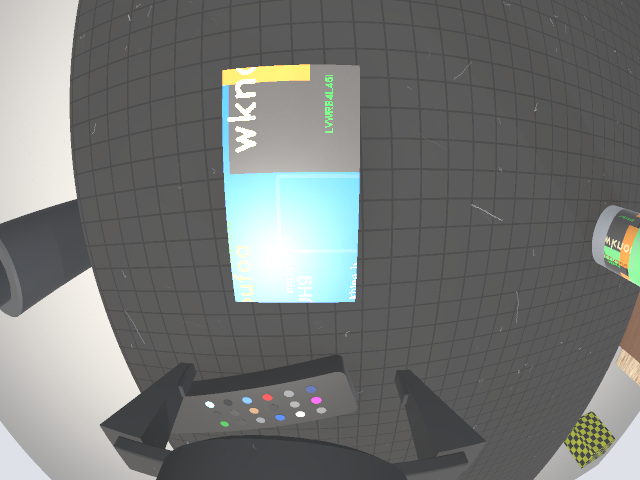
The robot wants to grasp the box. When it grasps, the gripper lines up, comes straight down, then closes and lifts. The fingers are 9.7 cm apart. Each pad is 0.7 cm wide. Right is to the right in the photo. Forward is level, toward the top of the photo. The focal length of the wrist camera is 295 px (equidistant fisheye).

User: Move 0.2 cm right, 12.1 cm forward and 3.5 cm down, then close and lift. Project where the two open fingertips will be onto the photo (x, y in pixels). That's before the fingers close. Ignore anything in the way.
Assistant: (196, 109) and (398, 110)

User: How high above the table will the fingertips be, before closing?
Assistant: 2.4 cm

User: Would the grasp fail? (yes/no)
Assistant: no

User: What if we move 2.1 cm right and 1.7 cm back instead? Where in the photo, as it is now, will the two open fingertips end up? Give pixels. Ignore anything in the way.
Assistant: (240, 396) and (428, 394)

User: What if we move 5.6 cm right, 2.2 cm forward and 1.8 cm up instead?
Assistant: (306, 364) and (522, 347)

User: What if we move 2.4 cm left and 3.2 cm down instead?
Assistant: (176, 329) and (340, 339)

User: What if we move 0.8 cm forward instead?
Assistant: (191, 356) and (397, 362)

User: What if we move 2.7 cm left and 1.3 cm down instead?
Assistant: (159, 347) and (337, 360)

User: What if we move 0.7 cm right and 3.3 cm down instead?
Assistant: (224, 332) and (393, 335)

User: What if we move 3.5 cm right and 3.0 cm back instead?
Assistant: (271, 413) and (446, 405)

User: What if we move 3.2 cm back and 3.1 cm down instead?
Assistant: (221, 374) and (377, 378)
